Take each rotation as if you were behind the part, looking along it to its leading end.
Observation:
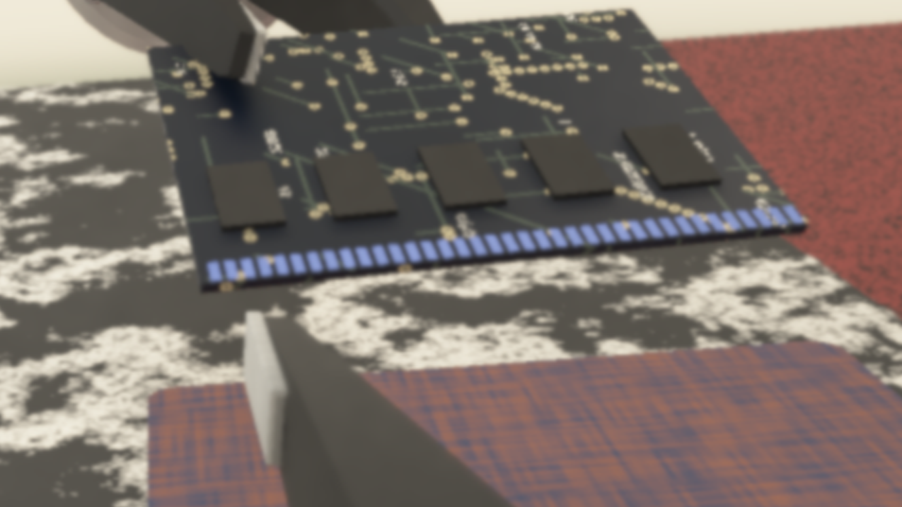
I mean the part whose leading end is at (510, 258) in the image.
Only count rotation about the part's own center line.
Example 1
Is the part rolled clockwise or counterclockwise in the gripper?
Clockwise
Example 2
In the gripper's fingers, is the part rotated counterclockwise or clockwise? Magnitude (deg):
Clockwise, 18.2°
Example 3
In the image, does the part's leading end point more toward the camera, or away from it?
Toward
